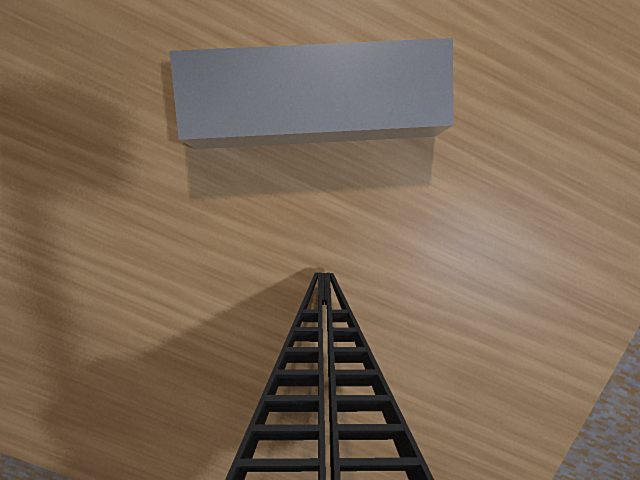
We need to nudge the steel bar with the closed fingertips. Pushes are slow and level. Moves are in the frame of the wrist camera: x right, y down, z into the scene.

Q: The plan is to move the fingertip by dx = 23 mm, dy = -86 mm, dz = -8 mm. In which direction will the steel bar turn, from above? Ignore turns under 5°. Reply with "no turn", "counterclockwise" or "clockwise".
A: counterclockwise

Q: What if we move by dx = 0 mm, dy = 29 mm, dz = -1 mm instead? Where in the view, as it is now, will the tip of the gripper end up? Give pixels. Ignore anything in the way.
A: (323, 332)
